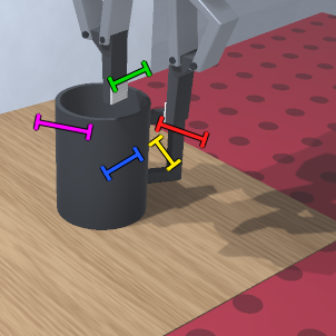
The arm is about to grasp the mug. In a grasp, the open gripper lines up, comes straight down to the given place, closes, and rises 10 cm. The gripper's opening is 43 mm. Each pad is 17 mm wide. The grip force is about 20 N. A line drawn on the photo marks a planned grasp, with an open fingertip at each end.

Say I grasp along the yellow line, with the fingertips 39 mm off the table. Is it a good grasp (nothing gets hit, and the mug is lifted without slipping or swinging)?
Yes.
